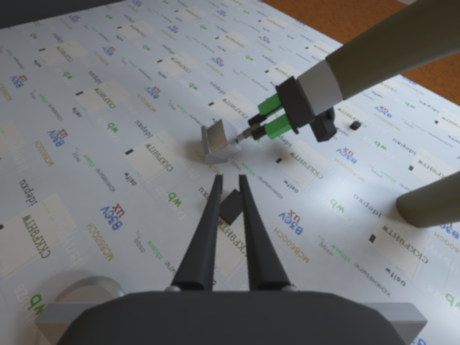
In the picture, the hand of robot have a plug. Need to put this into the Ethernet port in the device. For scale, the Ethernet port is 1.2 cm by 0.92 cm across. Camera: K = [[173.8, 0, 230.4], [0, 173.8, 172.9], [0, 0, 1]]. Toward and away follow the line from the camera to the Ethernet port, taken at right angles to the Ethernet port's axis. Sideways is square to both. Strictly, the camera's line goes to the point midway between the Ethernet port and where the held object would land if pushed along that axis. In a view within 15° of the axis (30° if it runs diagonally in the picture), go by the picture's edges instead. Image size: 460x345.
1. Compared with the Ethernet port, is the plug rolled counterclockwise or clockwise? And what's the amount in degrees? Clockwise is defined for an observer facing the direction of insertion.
Can't tell exactly from this view: somewhere between 39 deg clockwise and 40 deg counterclockwise. I'd look again from closer, or from another side.
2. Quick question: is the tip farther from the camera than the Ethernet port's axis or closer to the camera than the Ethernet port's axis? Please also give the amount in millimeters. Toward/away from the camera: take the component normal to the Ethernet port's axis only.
Can't tell exactly from this view: probably between 0.0 mm and 23.0 mm farther. A closer look or another angle would help.
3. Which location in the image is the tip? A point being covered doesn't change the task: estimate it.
[238, 138]
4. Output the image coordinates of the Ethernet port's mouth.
[237, 141]
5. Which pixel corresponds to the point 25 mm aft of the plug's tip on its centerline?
[248, 132]
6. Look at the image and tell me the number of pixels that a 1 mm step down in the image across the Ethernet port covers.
0.5
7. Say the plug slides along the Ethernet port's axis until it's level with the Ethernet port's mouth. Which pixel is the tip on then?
[237, 139]
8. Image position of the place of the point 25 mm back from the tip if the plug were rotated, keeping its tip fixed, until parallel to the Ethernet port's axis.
[248, 132]
